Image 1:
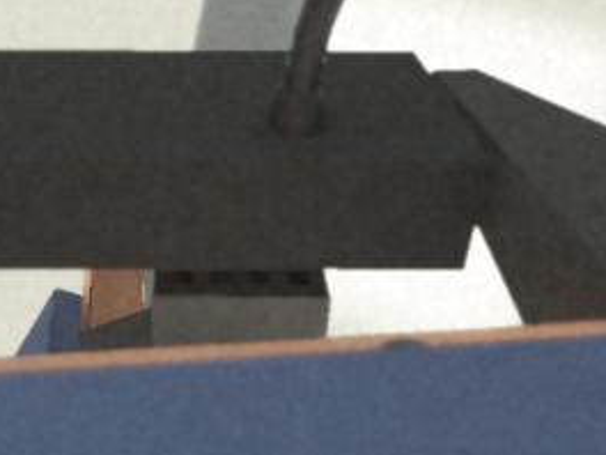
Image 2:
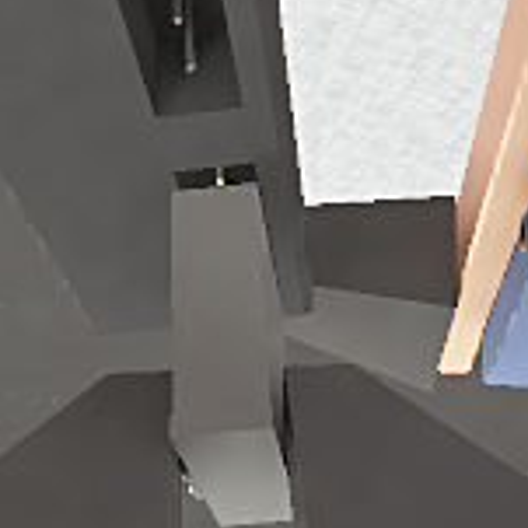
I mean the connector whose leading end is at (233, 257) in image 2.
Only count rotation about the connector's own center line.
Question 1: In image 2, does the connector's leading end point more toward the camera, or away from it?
away
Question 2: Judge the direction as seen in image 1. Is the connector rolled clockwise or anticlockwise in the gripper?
clockwise
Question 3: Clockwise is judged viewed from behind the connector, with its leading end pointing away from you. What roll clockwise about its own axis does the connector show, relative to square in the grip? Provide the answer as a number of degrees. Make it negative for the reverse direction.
-7
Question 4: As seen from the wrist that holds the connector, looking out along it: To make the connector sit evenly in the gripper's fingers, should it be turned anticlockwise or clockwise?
clockwise
